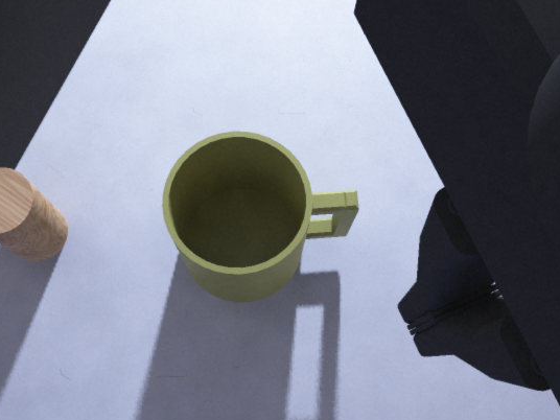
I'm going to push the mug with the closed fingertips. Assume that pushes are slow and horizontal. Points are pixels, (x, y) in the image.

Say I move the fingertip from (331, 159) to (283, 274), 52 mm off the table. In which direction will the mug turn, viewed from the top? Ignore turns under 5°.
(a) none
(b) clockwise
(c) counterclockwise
b
